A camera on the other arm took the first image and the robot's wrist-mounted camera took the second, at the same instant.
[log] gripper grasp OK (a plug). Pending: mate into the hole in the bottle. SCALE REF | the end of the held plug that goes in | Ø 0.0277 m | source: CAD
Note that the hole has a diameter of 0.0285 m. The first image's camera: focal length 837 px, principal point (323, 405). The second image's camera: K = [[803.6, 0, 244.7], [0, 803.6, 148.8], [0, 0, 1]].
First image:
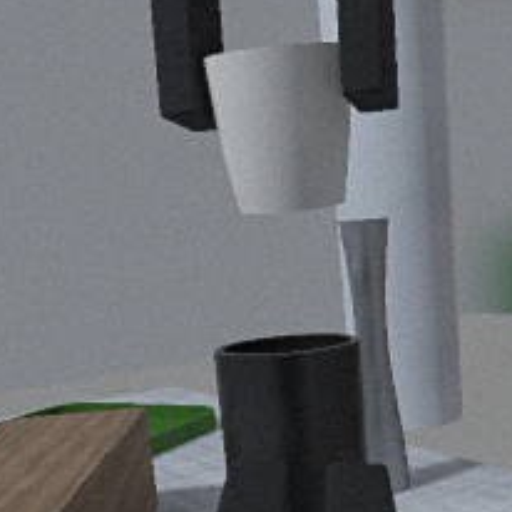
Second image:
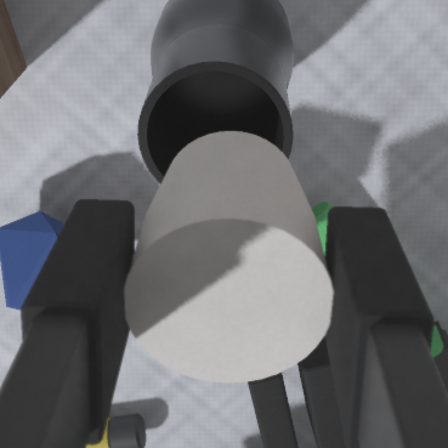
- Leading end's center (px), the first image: (293, 206)
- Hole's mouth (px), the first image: (286, 343)
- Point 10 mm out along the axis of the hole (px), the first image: (282, 298)
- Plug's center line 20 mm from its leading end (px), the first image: (282, 108)
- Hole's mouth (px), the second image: (215, 137)
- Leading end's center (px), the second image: (231, 188)
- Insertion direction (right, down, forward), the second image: [0.00, -0.38, 0.93]
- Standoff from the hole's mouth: 29.3 mm
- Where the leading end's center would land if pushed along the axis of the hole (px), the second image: (233, 128)
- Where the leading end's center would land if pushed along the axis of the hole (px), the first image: (304, 341)
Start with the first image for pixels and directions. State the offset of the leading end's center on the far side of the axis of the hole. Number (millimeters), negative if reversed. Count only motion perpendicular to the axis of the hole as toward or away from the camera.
+0.9
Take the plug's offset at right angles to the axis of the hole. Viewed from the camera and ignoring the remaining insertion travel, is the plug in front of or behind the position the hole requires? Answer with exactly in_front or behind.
behind
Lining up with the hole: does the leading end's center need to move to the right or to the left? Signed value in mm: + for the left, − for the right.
+4.0
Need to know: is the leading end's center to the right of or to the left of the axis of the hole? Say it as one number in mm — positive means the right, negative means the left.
+4.0
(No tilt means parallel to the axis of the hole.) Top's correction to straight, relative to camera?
7° away from the camera.
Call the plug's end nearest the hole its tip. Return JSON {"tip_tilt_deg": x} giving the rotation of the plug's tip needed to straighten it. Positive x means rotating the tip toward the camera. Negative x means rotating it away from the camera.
{"tip_tilt_deg": 7}
